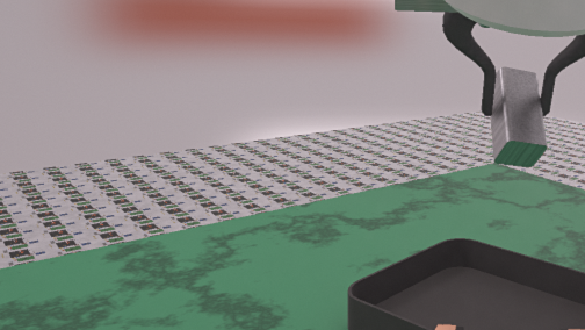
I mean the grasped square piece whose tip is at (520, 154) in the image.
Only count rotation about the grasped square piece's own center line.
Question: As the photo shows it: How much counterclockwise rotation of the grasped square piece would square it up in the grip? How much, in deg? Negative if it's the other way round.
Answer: 14.4

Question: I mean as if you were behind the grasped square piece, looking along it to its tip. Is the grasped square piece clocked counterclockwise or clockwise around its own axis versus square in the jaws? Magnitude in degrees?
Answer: 14.4 degrees counterclockwise

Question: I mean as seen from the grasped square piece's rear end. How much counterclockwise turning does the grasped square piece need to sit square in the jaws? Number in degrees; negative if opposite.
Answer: -14.4

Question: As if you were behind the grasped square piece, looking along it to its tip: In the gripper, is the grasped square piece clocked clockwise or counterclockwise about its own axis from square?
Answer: counterclockwise
